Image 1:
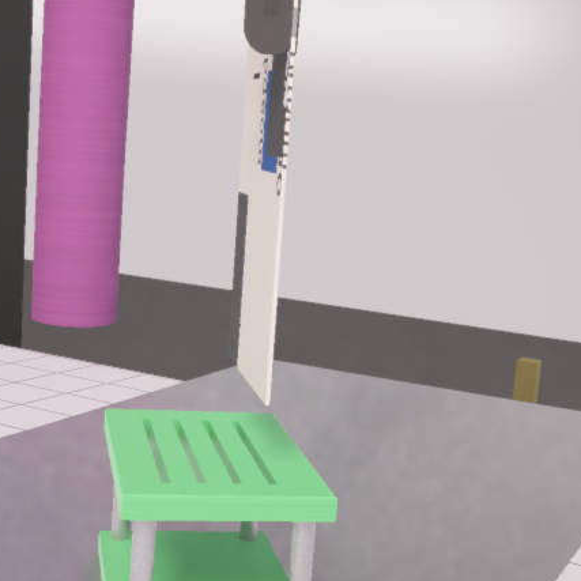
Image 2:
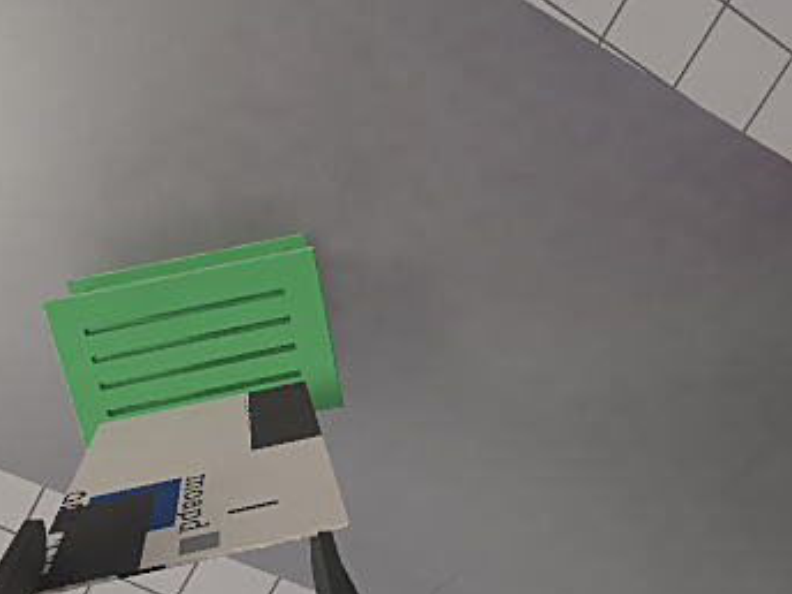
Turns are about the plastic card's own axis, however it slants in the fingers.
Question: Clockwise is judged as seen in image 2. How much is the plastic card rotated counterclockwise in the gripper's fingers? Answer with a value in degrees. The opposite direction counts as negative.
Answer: 12

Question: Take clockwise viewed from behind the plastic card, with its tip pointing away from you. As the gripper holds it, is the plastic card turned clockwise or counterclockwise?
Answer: counterclockwise
